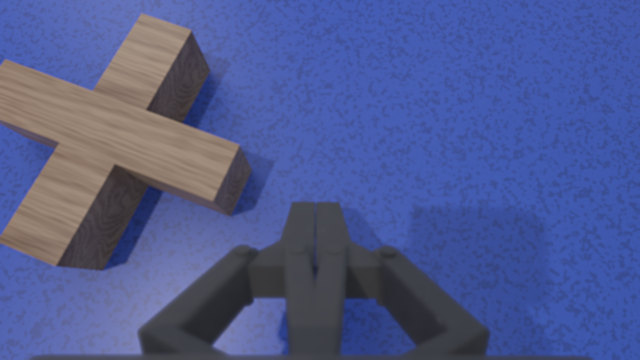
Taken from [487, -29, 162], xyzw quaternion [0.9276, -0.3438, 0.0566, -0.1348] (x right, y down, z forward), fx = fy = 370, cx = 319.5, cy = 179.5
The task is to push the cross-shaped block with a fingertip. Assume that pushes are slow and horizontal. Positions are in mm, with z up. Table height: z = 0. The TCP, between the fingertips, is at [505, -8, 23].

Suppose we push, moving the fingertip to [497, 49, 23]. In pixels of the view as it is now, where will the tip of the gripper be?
[210, 125]

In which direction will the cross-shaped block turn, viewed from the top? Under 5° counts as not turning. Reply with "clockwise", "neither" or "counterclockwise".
counterclockwise

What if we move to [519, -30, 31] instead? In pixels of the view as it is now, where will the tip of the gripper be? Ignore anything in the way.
[385, 230]

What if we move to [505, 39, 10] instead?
[246, 140]

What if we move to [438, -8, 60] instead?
[113, 354]

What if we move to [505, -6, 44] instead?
[310, 197]

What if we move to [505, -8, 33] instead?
[315, 208]
